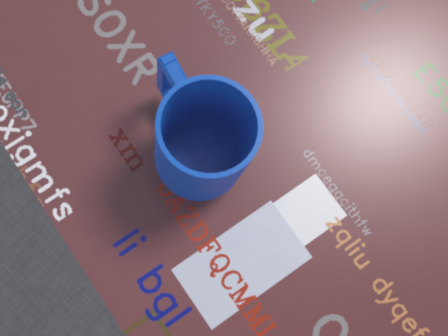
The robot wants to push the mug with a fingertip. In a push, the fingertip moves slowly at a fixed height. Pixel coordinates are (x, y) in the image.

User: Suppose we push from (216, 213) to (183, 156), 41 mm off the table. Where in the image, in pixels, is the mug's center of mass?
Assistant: (198, 137)

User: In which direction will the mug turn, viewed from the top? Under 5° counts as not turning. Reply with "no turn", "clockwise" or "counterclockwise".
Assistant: clockwise
